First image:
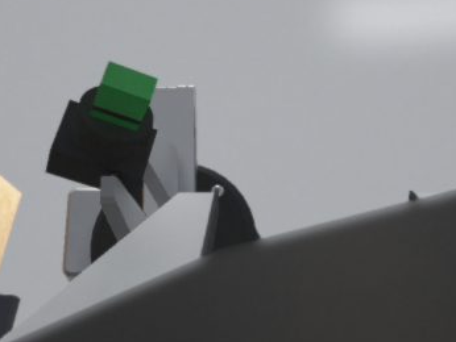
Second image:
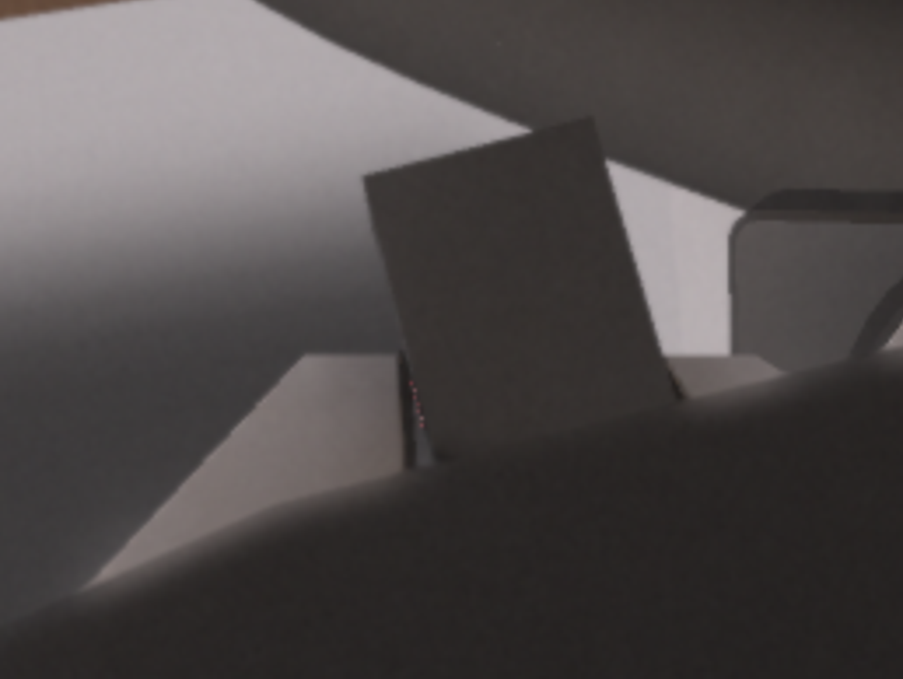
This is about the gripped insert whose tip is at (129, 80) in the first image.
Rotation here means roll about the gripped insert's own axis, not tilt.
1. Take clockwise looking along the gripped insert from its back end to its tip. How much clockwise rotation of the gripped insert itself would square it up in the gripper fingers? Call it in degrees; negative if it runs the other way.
14.5
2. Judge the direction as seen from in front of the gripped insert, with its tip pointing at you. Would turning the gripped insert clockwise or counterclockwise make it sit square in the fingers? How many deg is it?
Counterclockwise, 14.5°
